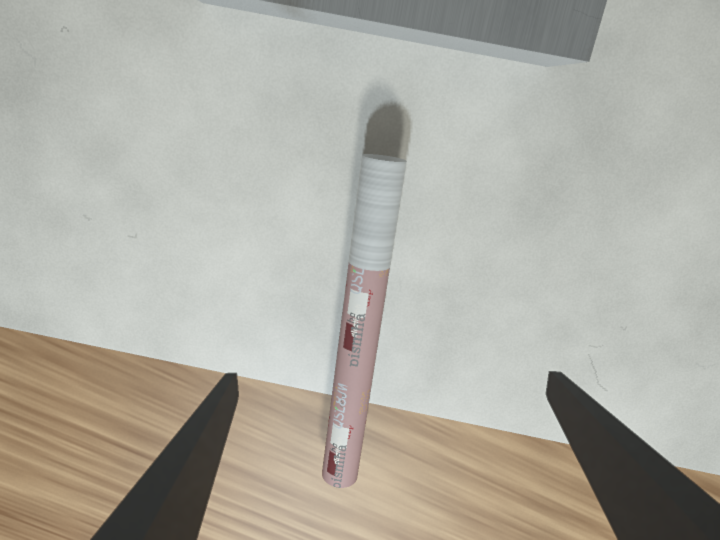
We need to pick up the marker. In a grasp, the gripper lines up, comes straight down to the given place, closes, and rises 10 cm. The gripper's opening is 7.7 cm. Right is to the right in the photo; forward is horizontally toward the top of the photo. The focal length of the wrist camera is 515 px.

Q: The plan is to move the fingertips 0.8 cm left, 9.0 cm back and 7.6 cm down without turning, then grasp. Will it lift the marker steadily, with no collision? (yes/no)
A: yes

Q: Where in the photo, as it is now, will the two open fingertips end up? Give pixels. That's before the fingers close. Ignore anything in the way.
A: [271, 468] and [444, 467]
